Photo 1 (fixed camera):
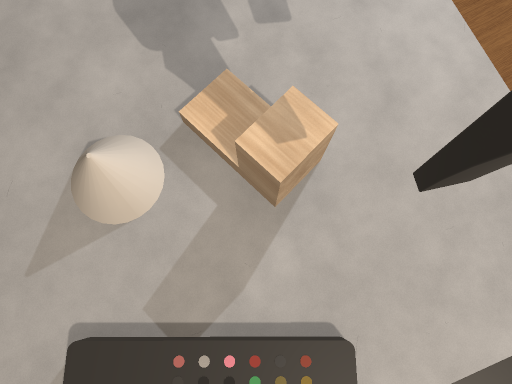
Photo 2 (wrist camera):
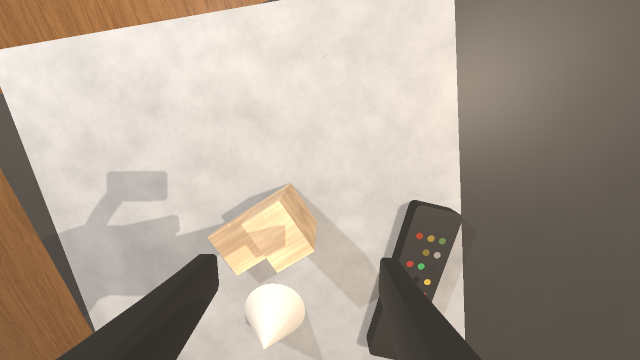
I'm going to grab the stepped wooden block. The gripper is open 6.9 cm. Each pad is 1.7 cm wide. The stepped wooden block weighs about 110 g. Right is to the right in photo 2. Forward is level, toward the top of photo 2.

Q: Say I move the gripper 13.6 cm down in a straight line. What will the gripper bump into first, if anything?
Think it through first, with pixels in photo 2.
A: Path of the gripper's tip: (298, 272) to (312, 192)
Height above the table: 15.7 cm to 2.1 cm
After 9.1 cm, a finger hits the stepped wooden block at (260, 212).
Answer: The stepped wooden block
